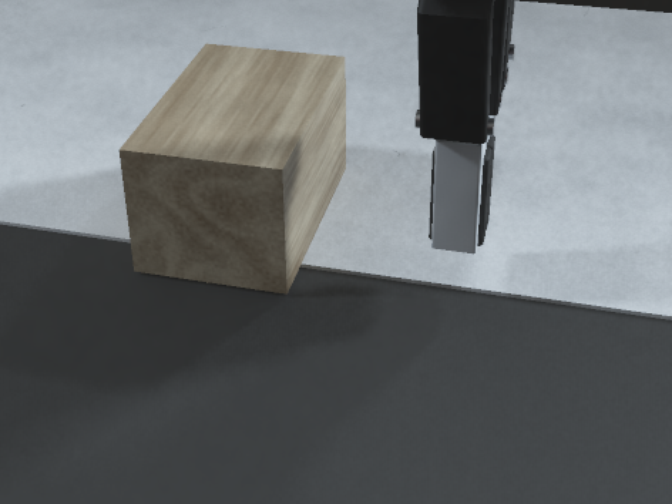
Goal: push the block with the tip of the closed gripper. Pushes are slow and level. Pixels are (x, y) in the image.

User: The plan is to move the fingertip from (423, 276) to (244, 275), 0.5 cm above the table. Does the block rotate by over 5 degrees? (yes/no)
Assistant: yes
